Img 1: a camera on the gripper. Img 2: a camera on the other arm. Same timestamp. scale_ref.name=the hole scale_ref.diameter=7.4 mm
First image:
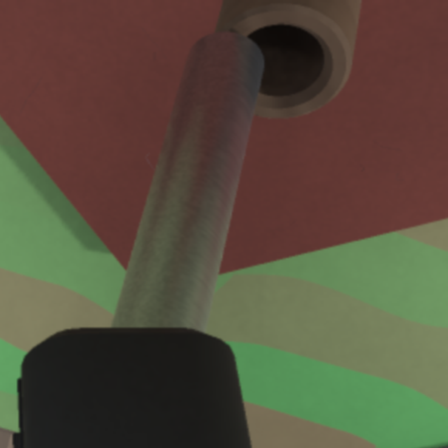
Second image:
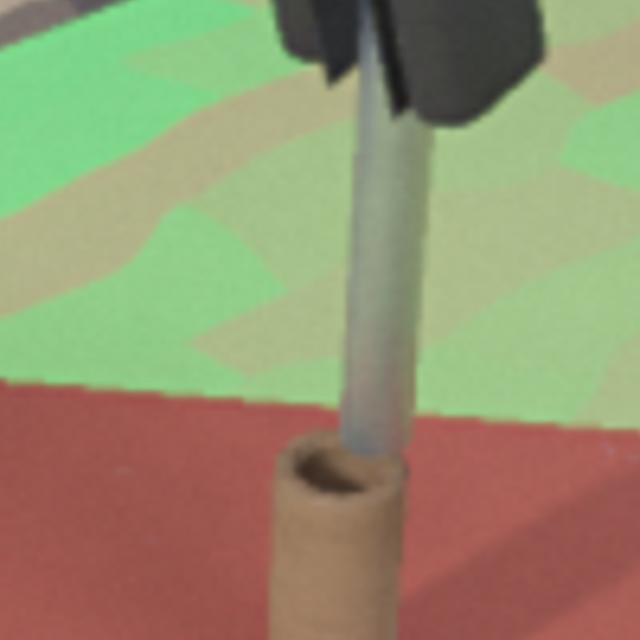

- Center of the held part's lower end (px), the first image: (224, 64)
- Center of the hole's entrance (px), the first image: (277, 67)
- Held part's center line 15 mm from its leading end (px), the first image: (193, 186)
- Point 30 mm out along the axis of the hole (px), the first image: (220, 341)
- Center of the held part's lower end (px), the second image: (375, 436)
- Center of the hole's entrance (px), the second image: (341, 464)
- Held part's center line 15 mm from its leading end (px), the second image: (384, 293)
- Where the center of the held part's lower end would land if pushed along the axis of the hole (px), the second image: (374, 443)
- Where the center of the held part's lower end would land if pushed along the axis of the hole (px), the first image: (226, 57)
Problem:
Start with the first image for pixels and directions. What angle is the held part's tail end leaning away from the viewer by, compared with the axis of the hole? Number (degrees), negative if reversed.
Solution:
0
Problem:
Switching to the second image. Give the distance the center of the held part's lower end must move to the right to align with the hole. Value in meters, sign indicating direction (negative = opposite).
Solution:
-0.0029
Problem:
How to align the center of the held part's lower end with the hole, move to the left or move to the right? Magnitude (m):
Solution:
0.0029 m left
